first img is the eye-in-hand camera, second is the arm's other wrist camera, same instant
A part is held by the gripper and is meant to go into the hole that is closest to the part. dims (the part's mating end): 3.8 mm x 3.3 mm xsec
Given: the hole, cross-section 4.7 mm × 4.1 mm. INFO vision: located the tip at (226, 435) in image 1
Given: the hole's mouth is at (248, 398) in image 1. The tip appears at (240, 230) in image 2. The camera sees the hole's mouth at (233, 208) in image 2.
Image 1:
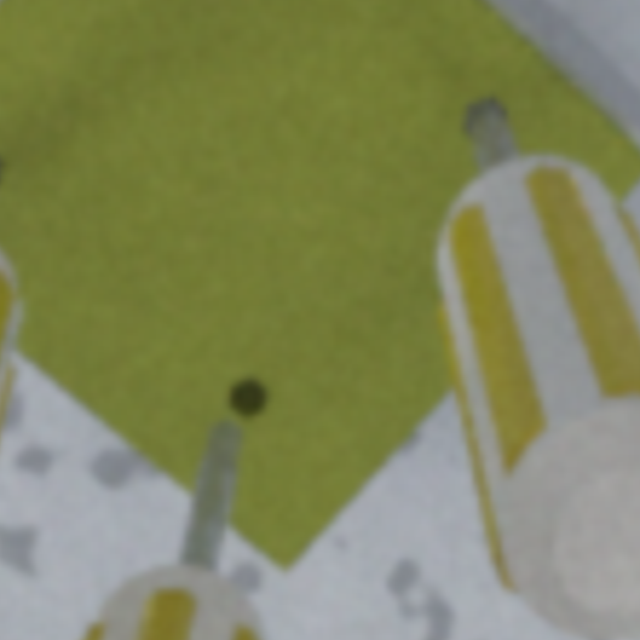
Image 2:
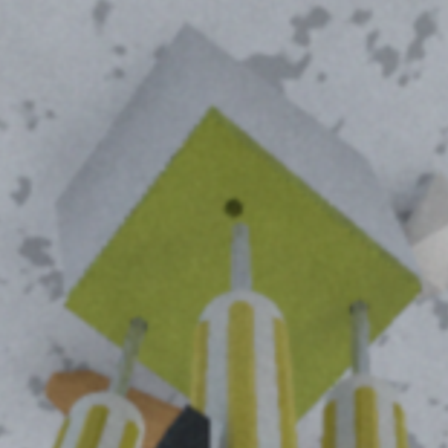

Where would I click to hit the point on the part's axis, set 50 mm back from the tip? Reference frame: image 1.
(183, 626)
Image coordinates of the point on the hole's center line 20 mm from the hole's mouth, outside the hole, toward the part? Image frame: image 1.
(248, 458)
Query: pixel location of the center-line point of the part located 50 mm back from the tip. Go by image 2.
(241, 321)
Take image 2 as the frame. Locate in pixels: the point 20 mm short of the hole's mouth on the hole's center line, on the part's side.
(227, 239)
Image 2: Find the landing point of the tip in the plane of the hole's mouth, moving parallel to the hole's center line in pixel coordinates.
(244, 209)
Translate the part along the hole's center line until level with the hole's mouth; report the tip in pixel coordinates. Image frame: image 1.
(227, 395)
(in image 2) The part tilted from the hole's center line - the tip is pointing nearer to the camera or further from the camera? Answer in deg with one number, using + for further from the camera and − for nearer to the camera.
2
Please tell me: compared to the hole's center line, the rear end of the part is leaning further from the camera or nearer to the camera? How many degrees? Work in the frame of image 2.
nearer, 2°
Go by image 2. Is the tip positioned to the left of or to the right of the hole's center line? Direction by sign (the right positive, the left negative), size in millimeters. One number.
2.3
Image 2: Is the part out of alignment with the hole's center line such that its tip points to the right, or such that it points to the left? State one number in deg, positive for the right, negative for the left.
-4
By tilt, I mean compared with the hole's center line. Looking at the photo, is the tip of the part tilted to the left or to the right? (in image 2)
To the left.
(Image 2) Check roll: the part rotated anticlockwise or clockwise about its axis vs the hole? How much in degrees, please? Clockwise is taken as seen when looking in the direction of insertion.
Hard to tell from this view: somewhere between 7° clockwise and 32° anticlockwise. A closer look or another angle would help.
